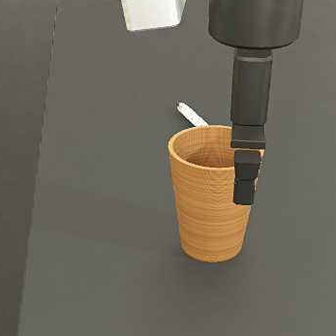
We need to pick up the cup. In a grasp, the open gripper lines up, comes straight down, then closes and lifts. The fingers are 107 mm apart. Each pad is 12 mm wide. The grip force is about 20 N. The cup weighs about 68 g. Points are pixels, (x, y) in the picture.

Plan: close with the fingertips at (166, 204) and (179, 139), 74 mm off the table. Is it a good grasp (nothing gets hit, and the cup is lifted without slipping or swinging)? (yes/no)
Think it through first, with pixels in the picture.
Way in: clear.
The fingers overlap it by 23 mm from their tips.
They meet a corner or a slope.
That's too steep for friction to hold.
Answer: no
